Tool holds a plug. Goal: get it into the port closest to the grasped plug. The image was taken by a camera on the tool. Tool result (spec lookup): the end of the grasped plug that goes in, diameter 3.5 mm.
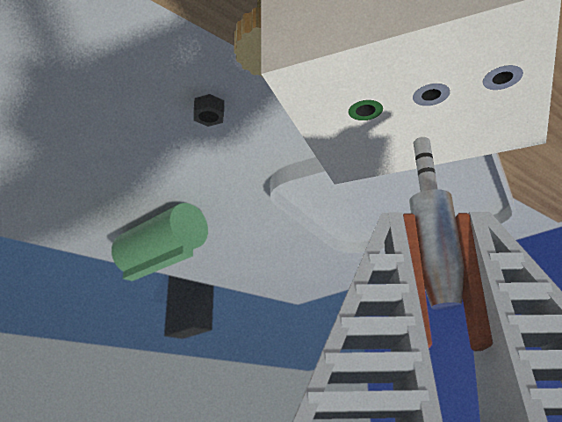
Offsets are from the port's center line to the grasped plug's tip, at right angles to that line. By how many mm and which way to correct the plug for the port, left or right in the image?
4 mm right

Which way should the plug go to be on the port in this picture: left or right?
right
